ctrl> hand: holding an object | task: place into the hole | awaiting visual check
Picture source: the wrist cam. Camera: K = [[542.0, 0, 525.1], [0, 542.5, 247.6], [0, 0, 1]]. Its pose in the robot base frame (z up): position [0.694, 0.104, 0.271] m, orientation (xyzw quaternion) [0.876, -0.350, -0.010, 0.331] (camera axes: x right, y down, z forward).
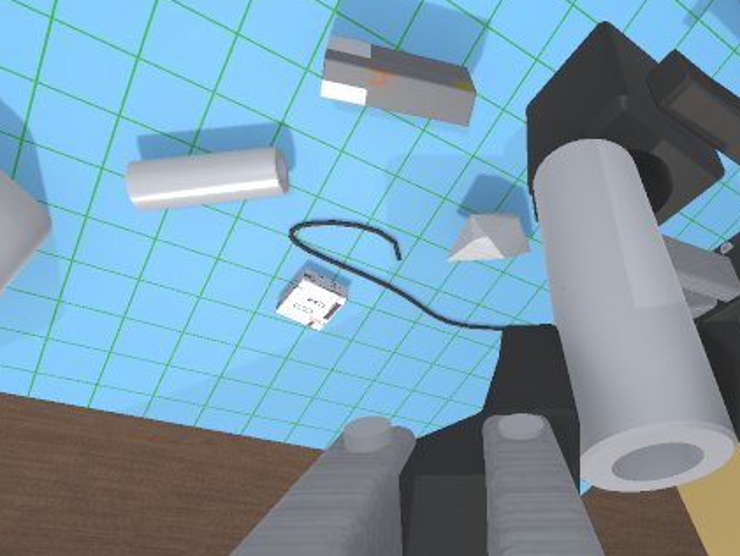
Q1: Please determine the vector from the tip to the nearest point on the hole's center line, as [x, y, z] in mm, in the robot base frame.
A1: [3.2, -13.0, 0.8]
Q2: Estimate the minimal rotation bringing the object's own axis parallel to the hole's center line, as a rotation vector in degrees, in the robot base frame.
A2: [-3, -3, -1]
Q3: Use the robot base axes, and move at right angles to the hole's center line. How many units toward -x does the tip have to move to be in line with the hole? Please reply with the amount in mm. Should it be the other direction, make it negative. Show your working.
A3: Move to the right ≈ 8.4 mm, along [0.88, -0.42, 0.23]
Move away from the viewer ≈ 10.4 mm, along [-0.40, -0.91, -0.11]
x: 8.4 × 0.88 + 10.4 × -0.4 = 3.2 mm
=> -3.2
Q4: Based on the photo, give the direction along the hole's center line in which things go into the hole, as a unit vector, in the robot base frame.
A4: [0.26, 0.00, -0.97]
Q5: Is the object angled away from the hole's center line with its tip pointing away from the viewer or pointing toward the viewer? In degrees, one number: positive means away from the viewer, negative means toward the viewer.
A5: -1
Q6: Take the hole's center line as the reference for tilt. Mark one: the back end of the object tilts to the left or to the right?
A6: right
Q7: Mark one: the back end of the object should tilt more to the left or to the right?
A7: left
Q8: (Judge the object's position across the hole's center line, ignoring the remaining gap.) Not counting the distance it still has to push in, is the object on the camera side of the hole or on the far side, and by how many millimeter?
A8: On the camera side, 10.4 mm.
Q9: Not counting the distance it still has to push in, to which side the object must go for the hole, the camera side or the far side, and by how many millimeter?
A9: To the far side, 10.4 mm.
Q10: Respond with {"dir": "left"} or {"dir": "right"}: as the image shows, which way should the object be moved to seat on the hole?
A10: {"dir": "right"}
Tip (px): (584, 182)
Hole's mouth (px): (622, 190)
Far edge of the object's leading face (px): (592, 218)
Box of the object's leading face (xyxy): [533, 138, 636, 219]
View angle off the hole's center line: 41 degrees
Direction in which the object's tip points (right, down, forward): [-0.09, -0.72, 0.69]
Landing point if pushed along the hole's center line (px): (582, 164)
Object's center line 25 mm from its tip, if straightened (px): (596, 262)
